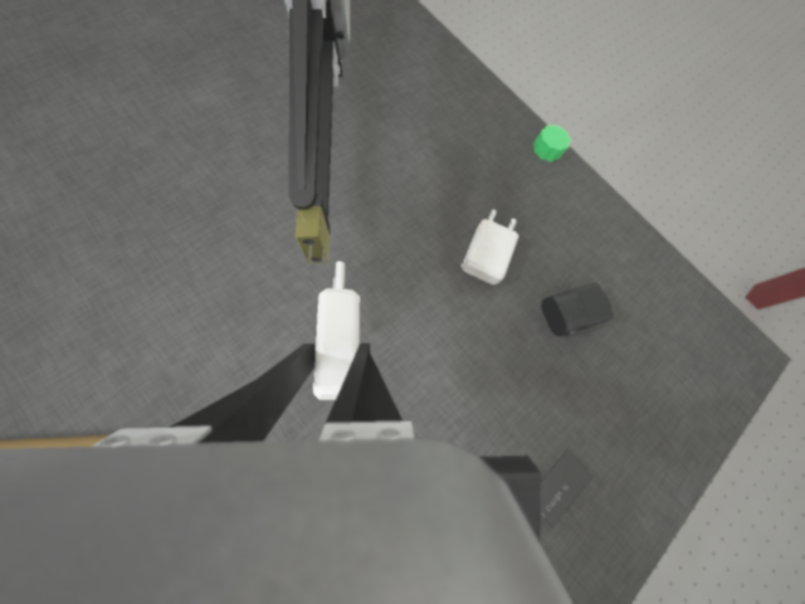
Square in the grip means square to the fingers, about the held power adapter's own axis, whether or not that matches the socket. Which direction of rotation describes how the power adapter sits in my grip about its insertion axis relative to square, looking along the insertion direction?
Clockwise

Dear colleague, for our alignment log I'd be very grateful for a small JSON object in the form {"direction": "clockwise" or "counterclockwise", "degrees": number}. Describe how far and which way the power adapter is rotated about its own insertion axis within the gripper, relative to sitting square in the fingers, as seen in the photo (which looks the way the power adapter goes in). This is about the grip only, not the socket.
{"direction": "clockwise", "degrees": 12}

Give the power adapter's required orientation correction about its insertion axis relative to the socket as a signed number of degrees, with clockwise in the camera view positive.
-12°

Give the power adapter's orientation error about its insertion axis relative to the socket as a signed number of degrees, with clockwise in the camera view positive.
12°

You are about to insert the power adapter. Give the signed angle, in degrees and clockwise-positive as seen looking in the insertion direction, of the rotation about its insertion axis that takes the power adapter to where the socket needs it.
-12°

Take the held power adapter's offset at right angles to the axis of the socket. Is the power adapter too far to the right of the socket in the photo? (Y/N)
Y

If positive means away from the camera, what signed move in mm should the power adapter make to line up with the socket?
-4.8 mm
